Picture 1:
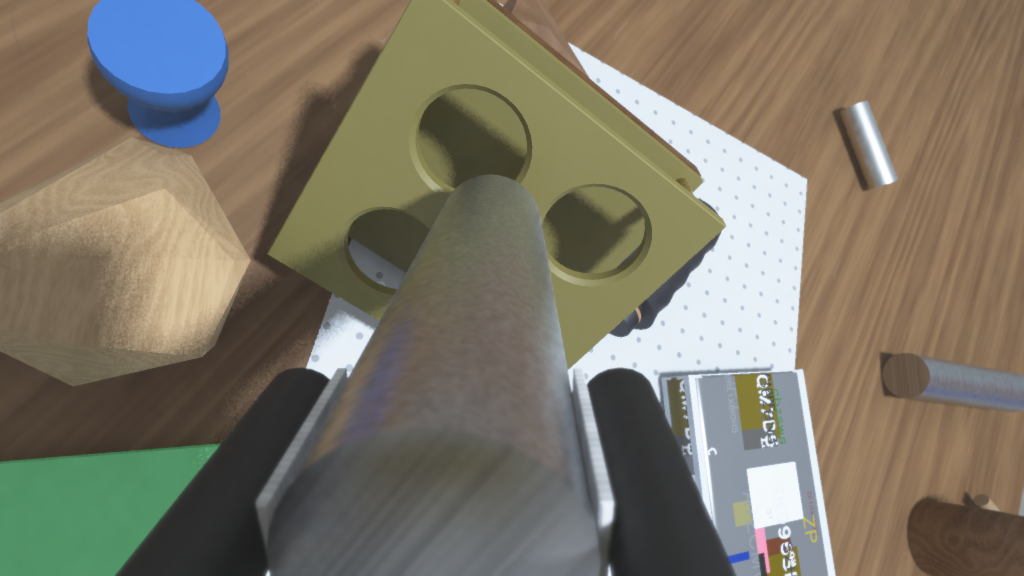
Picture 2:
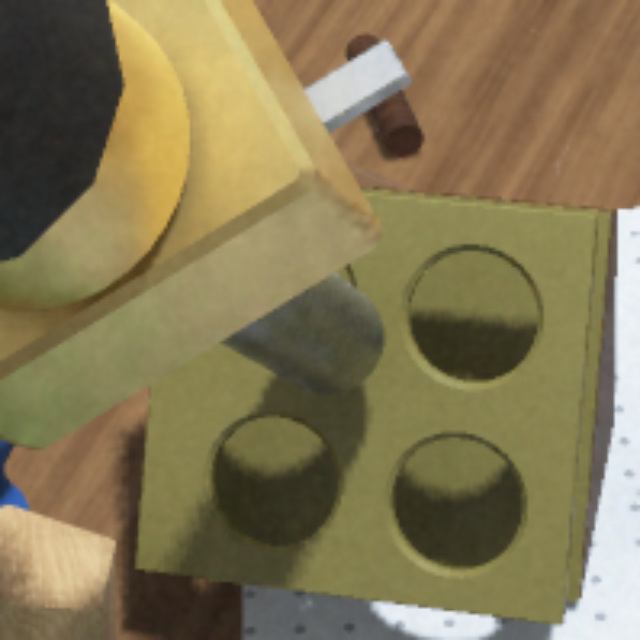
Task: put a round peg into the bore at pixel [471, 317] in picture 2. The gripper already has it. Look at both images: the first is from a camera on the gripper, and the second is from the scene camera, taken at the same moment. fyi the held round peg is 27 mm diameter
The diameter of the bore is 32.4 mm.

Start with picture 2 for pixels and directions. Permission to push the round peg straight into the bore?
Not yet. Tilt the round peg's tail end 3 deg right and 13 deg toward the bottom of the picture, pivoting on its tip. Move the round peg 31.4 mm right and 4.4 mm toward the top of the picture. Then push it straight in.
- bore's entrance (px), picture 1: (593, 237)
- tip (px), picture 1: (491, 224)
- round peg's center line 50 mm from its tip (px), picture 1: (480, 290)
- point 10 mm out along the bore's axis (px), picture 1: (594, 254)
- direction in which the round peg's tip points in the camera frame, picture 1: [0.00, -0.35, 0.94]
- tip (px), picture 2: (329, 338)
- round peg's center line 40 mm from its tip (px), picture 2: (286, 311)
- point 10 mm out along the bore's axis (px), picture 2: (465, 320)
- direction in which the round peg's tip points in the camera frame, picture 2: [0.28, 0.24, 0.93]
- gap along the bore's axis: 18.5 mm
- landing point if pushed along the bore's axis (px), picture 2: (344, 333)
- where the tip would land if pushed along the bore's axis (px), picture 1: (498, 196)
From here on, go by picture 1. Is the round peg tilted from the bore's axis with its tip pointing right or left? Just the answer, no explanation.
left
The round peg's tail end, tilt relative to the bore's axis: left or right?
right
